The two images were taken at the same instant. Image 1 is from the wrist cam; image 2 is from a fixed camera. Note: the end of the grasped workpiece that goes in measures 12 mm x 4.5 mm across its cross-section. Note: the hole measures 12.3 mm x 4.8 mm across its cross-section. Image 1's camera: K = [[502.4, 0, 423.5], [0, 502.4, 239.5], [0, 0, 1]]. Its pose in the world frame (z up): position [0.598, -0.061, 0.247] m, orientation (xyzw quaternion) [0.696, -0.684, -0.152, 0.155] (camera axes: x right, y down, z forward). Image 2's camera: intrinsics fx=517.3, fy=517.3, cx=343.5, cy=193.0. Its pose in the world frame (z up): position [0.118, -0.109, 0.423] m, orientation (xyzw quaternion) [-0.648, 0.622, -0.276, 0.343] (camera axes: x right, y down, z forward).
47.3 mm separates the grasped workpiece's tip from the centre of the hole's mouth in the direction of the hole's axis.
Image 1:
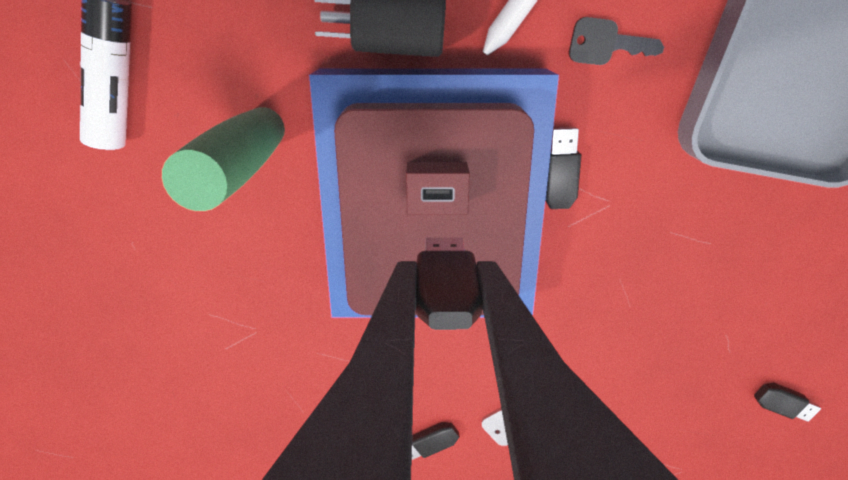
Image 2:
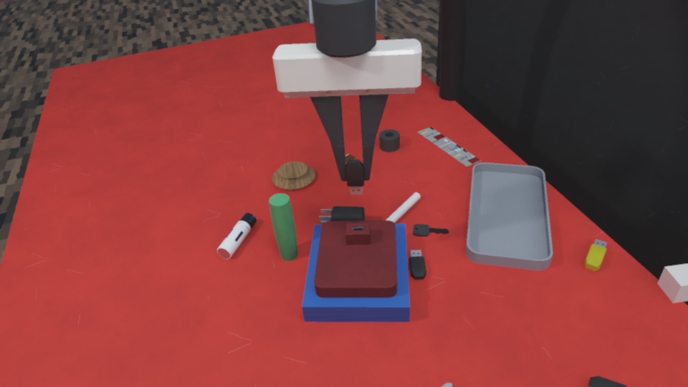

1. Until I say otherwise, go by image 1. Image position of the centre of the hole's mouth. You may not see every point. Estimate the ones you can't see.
[437, 194]
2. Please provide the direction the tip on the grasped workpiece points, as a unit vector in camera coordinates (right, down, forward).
[0.00, -0.47, 0.88]
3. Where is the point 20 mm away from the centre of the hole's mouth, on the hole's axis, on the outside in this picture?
[439, 212]
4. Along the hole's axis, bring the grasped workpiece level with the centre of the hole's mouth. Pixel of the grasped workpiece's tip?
[439, 193]
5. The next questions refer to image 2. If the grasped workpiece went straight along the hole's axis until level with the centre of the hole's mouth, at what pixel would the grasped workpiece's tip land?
[358, 228]
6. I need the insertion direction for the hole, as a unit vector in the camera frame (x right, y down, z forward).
[0.07, 0.79, 0.61]
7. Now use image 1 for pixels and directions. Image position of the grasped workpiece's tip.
[444, 243]
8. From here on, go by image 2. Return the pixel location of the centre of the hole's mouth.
[357, 228]
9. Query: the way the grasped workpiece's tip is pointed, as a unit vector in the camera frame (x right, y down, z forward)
[0.07, 0.76, 0.65]
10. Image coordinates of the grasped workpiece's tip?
[356, 193]
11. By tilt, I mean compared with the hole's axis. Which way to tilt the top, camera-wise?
Away from the camera.
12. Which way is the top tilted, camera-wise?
Toward the camera.
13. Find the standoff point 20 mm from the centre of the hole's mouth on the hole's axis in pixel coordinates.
[356, 214]
